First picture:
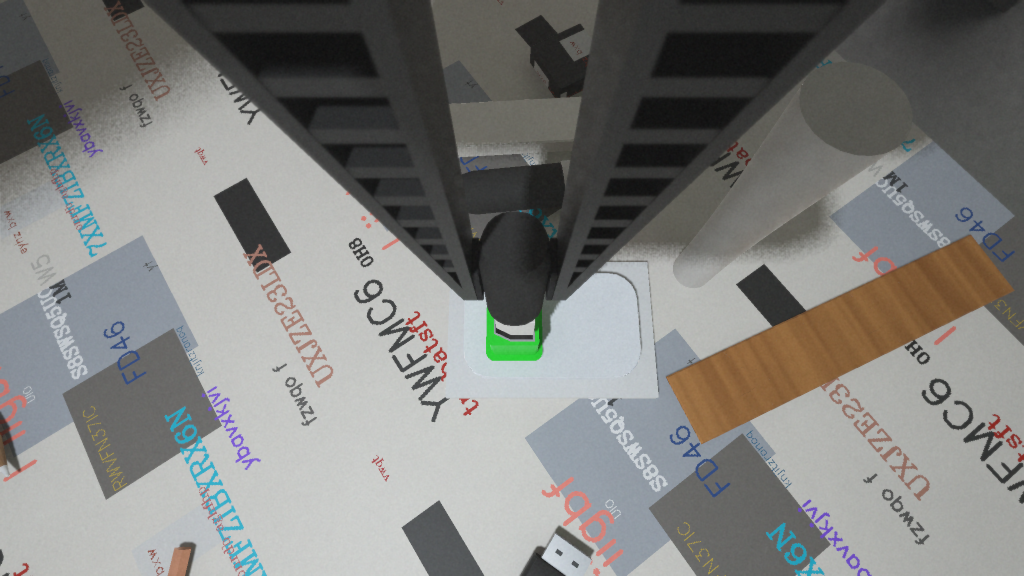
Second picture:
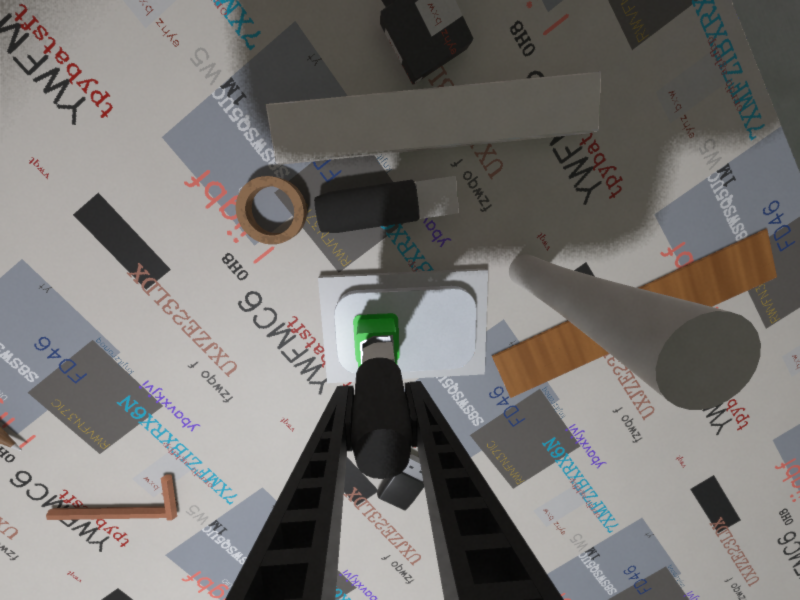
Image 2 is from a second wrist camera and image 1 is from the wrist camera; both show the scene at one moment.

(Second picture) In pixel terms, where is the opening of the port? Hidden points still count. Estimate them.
(377, 354)

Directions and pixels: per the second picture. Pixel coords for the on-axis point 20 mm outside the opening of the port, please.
(378, 377)

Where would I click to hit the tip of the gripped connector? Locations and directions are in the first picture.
(514, 312)

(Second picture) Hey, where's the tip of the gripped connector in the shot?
(378, 359)

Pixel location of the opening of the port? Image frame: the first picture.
(514, 316)

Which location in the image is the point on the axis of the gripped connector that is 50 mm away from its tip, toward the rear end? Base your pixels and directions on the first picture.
(514, 255)

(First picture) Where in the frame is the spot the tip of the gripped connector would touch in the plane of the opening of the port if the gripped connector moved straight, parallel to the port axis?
(514, 316)

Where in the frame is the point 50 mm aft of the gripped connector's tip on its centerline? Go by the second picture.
(381, 436)

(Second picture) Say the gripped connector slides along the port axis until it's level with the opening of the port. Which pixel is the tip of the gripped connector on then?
(377, 354)

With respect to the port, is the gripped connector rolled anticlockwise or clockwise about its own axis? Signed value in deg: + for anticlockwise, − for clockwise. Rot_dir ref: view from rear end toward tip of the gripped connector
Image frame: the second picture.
0

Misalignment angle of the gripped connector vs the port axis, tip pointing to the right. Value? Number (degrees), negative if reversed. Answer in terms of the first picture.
0
